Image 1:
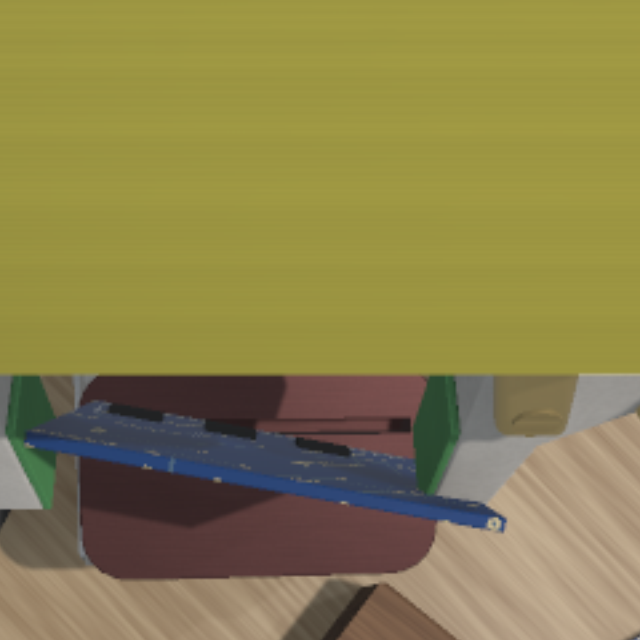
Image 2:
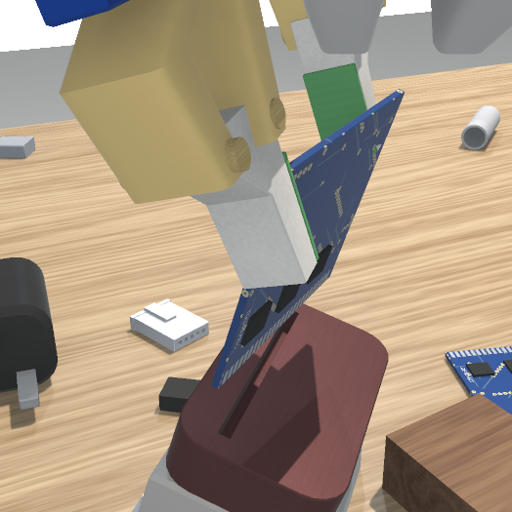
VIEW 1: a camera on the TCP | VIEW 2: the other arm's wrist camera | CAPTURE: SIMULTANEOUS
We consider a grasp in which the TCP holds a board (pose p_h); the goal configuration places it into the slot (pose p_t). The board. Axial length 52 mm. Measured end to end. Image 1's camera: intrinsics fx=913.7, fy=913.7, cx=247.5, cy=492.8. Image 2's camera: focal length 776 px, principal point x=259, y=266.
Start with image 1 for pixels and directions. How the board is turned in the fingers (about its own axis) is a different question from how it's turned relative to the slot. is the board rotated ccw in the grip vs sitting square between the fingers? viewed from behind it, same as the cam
no
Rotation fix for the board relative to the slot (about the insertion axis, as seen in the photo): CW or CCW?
CCW
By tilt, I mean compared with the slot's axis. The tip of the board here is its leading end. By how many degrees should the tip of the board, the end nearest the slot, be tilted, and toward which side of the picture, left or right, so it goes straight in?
5° to the left
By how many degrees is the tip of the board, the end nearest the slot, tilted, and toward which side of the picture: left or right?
5° to the right
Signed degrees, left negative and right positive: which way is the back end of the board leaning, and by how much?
-5°
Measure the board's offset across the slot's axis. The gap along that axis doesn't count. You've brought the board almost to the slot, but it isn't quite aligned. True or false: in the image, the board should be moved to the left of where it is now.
False
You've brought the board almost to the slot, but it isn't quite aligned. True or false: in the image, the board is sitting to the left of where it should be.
True
